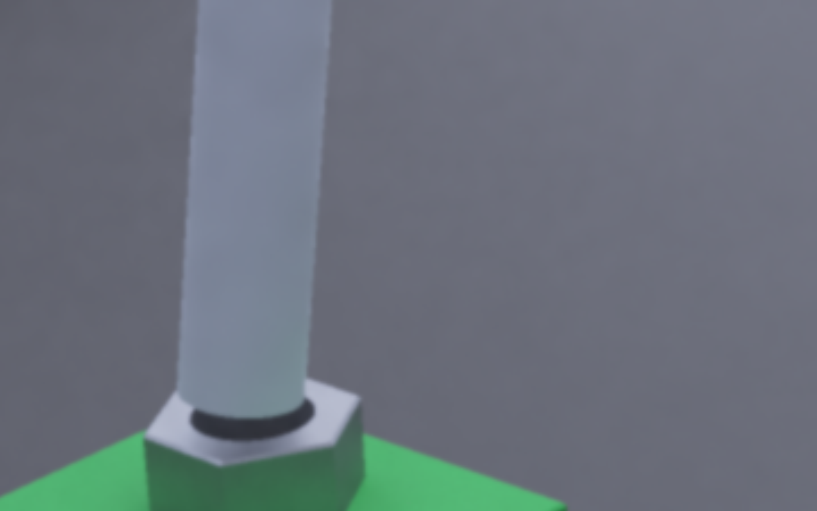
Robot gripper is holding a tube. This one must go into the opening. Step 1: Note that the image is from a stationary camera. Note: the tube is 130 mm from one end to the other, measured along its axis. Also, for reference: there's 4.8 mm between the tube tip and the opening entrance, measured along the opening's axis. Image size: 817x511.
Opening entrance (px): [252, 414]
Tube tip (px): [240, 393]
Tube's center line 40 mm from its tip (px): [261, 58]
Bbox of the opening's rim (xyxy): [189, 388, 315, 441]
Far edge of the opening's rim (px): [250, 388]
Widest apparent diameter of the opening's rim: 127 px
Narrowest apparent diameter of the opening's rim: 52 px
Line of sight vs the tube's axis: 68°
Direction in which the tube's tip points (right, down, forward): [-0.08, 0.96, 0.28]
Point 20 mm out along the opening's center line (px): [240, 255]
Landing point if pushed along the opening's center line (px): [243, 431]
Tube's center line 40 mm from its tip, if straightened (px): [214, 62]

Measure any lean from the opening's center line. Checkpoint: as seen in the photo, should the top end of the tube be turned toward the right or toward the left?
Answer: left

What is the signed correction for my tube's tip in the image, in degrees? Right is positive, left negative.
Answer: 8°

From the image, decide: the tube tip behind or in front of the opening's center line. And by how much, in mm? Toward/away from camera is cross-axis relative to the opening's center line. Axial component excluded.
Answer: In front, 4.6 mm

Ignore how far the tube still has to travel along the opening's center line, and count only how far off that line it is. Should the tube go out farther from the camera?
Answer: Yes

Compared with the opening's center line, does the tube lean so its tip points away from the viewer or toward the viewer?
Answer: Toward

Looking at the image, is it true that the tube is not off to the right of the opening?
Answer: Yes

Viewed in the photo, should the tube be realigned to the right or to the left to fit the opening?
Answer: Right
